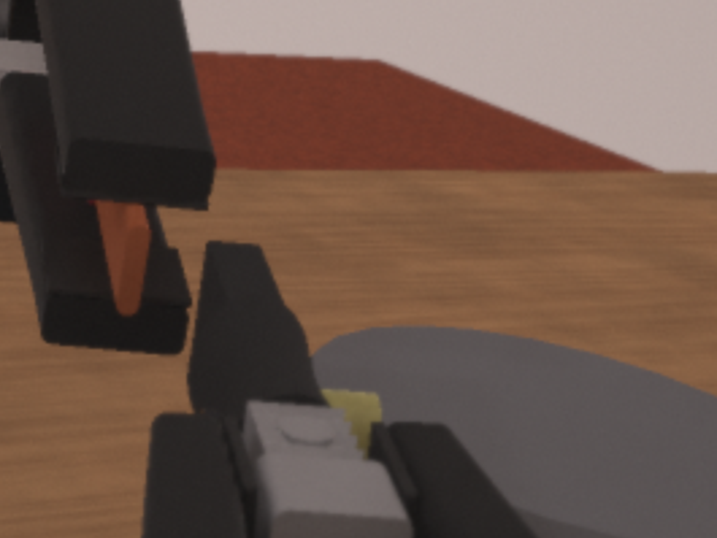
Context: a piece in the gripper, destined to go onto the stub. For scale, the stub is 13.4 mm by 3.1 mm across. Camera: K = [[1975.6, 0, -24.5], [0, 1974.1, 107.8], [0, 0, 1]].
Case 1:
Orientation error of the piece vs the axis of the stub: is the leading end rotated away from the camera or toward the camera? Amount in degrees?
Away, 3°
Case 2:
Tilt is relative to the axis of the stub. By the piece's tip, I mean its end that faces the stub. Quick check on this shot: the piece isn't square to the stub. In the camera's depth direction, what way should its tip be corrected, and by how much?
Toward the camera, 3°
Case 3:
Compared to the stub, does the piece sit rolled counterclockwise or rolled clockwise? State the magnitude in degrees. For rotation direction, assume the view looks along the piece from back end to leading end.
Counterclockwise, 1°
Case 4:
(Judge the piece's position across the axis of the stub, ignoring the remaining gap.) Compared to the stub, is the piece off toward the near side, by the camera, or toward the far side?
Toward the far side, 6 mm.
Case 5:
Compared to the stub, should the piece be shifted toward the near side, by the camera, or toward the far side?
Toward the near side, 6 mm.
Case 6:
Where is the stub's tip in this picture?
(133, 270)
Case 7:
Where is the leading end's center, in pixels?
(224, 303)
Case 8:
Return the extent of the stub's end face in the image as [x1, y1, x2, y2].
[115, 225, 151, 315]
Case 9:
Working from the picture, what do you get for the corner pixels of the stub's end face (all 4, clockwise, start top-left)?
(129, 225), (151, 227), (137, 315), (115, 313)
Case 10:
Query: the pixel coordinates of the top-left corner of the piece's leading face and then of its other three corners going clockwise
(206, 239), (261, 243), (243, 365), (189, 361)
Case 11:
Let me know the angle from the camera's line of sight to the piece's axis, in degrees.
25°
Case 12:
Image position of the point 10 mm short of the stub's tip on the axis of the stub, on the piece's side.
(140, 303)
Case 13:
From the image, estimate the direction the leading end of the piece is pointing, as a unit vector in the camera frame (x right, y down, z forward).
[-0.02, -0.30, 0.95]
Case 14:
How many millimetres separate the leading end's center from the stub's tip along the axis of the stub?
4 mm
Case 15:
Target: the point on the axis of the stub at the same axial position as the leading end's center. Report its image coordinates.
(136, 282)
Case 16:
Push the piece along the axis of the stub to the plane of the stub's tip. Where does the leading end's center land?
(221, 291)
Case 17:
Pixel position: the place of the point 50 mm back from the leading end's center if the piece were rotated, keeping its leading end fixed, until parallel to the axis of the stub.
(288, 505)
